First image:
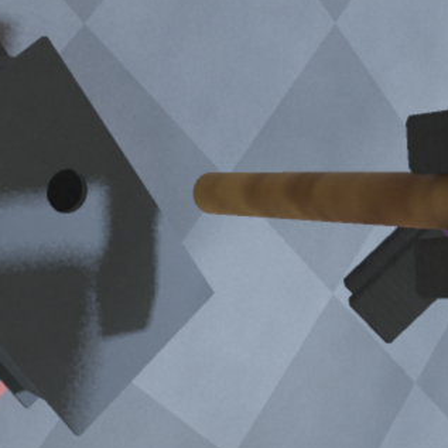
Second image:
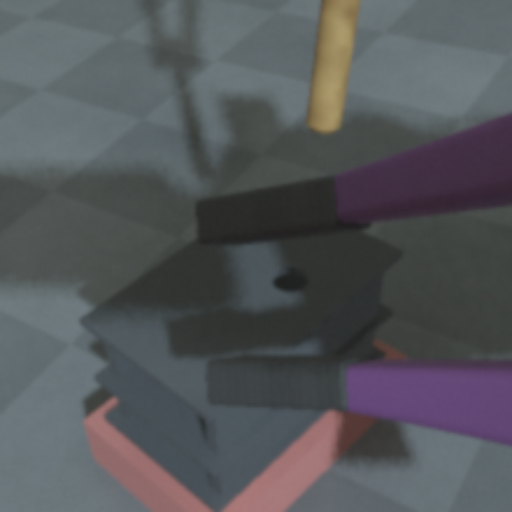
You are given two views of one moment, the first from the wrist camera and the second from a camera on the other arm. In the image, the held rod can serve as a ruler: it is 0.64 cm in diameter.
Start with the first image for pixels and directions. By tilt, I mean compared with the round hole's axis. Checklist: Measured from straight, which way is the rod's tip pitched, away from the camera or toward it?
The tip is pitched 11.7° away from the camera.
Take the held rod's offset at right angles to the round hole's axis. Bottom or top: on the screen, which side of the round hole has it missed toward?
top
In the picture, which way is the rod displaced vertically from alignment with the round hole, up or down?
Up
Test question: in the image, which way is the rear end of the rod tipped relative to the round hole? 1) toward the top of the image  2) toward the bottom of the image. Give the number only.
1
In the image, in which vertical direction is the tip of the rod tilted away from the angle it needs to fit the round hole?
Down
